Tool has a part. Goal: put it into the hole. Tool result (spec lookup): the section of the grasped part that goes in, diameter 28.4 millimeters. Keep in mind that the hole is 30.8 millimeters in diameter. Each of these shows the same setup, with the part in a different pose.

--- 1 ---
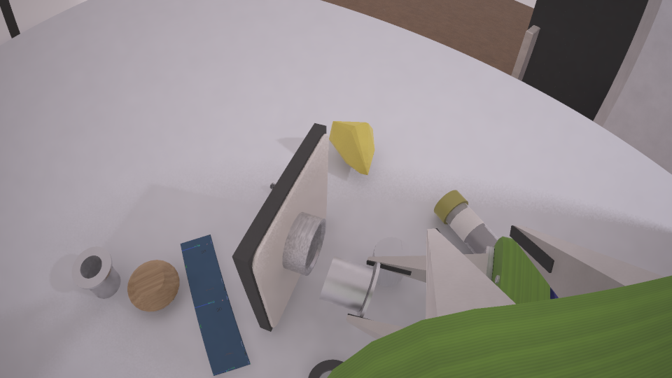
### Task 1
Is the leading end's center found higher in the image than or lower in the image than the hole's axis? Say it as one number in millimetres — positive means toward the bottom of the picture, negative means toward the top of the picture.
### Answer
15.8
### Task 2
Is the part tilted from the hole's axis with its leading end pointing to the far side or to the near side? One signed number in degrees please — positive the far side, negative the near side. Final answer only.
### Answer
-7
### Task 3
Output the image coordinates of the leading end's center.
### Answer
(326, 277)

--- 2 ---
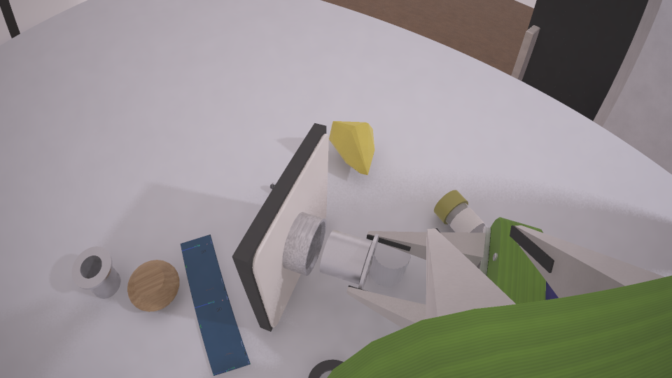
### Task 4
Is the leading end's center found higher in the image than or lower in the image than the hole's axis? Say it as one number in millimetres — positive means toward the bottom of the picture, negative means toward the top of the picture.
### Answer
0.0
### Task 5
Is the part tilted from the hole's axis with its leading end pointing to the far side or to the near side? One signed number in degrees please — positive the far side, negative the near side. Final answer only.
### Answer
0
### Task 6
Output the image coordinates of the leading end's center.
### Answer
(327, 251)

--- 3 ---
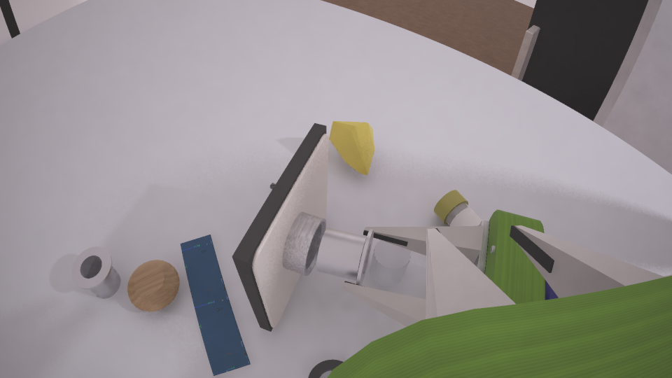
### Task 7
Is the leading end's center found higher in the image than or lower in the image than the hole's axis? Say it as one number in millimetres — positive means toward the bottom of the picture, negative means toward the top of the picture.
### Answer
0.0
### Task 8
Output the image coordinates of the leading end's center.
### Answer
(323, 249)

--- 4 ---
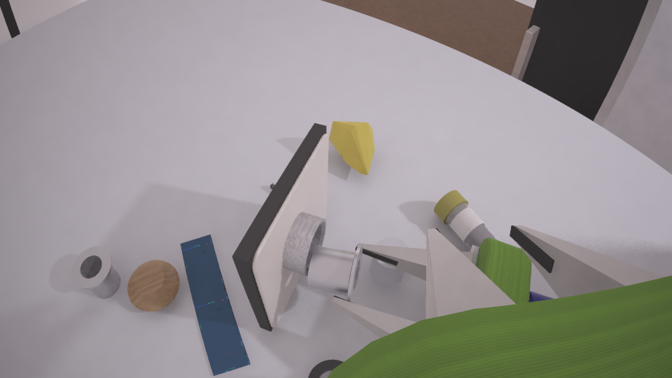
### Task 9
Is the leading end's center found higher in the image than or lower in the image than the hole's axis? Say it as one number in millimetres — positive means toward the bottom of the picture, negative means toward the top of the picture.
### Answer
12.6
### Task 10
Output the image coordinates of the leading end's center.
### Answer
(313, 267)

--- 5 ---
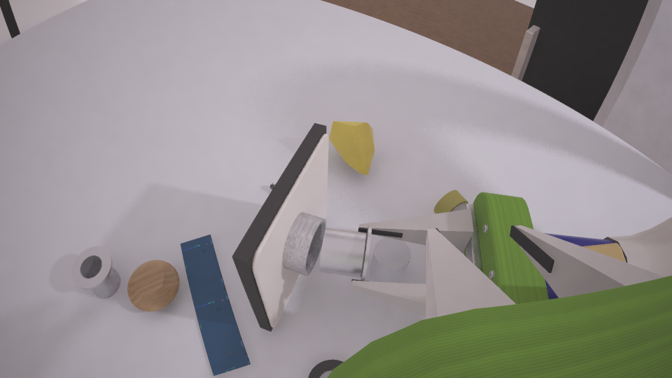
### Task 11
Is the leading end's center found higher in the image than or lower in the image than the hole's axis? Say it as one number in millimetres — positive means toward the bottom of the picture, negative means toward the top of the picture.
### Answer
0.1
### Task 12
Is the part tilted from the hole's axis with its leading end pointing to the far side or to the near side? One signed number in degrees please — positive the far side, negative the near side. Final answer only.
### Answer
-5
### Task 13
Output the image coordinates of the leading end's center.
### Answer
(323, 249)

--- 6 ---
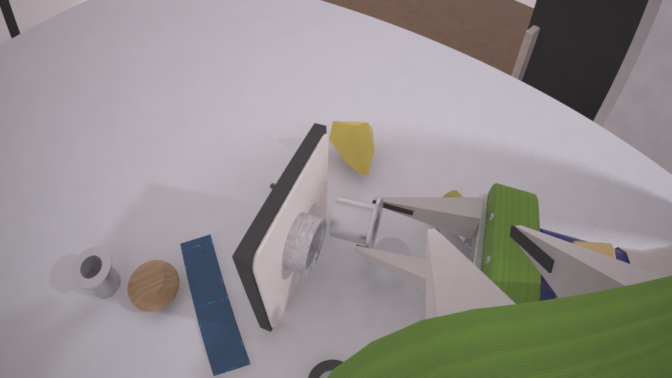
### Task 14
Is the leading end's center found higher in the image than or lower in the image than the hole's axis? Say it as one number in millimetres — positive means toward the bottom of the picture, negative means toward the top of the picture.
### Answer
-23.4
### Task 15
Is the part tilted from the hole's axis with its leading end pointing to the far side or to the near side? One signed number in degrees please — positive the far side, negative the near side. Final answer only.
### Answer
4
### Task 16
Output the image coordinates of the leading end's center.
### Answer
(336, 216)

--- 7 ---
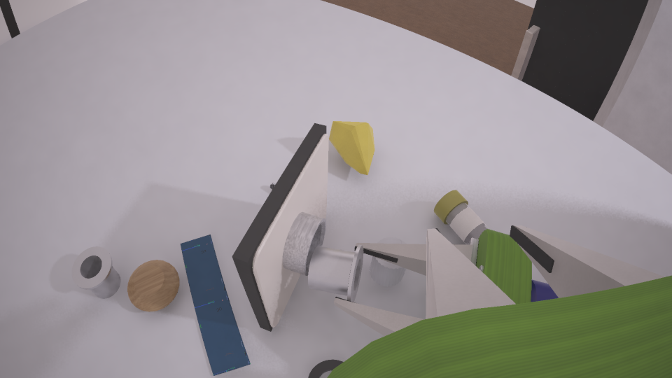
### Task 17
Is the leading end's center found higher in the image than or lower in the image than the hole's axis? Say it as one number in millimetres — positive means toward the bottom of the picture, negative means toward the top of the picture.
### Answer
12.4
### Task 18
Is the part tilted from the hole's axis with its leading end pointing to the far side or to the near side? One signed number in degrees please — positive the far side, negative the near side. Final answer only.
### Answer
3
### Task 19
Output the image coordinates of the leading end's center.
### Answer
(314, 267)

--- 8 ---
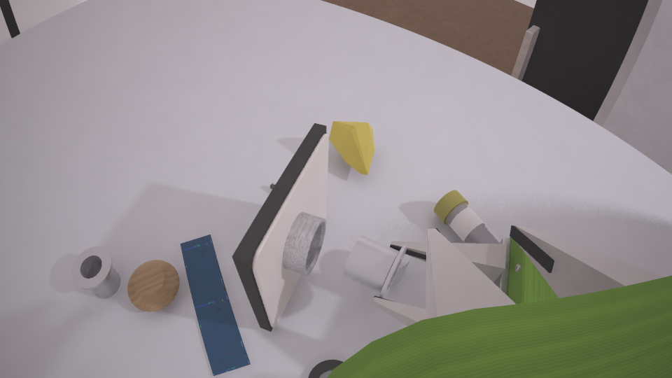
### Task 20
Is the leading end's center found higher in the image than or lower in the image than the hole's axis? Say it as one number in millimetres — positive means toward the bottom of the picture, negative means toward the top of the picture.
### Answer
-1.9
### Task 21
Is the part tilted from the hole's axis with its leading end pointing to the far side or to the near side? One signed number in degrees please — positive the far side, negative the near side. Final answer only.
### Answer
5
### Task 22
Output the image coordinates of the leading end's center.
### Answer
(353, 256)
